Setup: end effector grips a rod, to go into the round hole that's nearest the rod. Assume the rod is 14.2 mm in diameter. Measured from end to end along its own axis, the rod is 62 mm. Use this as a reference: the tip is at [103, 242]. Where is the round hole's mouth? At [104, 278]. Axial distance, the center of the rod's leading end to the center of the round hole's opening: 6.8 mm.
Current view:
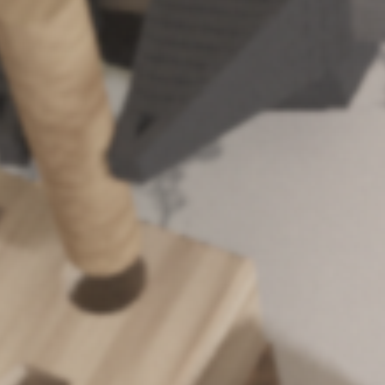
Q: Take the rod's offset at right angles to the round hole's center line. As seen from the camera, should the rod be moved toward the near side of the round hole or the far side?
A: near

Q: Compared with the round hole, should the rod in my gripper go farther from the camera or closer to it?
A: It should go closer to the camera.
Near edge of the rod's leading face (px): [111, 273]
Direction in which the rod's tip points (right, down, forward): [0.06, 0.47, 0.88]
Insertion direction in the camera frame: [0.05, 0.47, 0.88]
